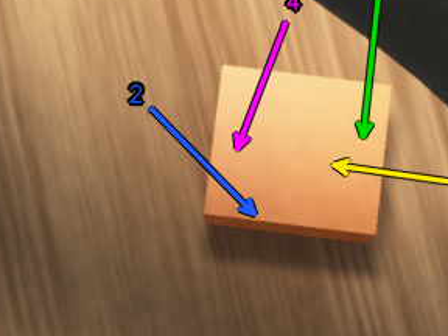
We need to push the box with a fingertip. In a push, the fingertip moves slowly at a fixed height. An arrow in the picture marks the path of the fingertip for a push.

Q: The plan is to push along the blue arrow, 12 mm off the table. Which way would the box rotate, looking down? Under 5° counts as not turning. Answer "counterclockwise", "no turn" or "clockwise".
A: counterclockwise
